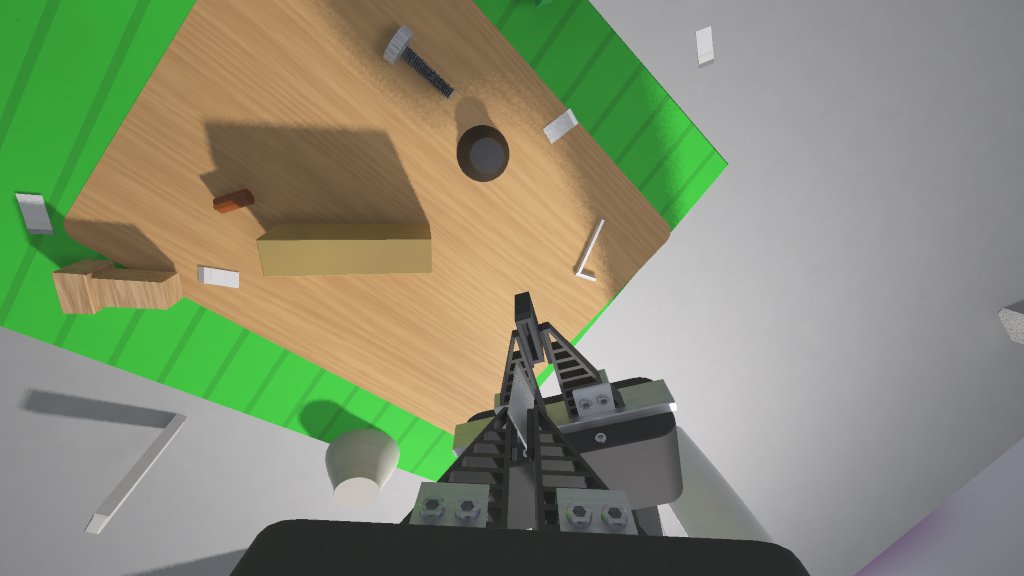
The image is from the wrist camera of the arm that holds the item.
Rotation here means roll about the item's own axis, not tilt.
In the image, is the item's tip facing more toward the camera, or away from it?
away
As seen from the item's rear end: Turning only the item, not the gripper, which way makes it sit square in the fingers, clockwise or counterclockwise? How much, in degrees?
clockwise, 26°
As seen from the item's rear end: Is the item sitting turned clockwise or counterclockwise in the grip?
counterclockwise
